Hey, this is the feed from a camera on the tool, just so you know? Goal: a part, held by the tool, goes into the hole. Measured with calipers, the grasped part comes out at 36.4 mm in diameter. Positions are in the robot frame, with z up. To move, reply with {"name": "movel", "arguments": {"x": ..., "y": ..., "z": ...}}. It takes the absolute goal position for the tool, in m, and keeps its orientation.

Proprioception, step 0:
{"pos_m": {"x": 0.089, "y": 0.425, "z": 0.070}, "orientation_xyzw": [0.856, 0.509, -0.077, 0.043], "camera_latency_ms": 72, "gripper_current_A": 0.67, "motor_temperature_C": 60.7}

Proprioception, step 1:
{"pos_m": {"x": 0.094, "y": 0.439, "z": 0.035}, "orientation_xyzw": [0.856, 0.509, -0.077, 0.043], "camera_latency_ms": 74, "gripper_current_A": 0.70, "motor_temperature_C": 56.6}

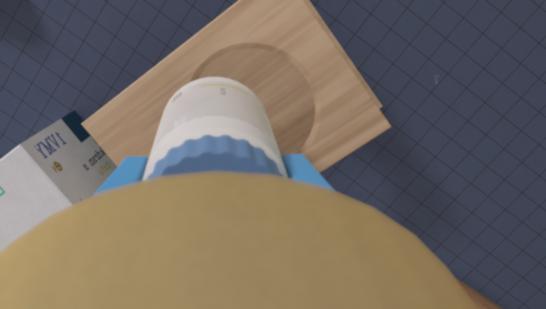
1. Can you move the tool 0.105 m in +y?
{"name": "movel", "arguments": {"x": 0.094, "y": 0.544, "z": 0.035}}

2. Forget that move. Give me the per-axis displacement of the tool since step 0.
{"x": 0.005, "y": 0.014, "z": -0.035}
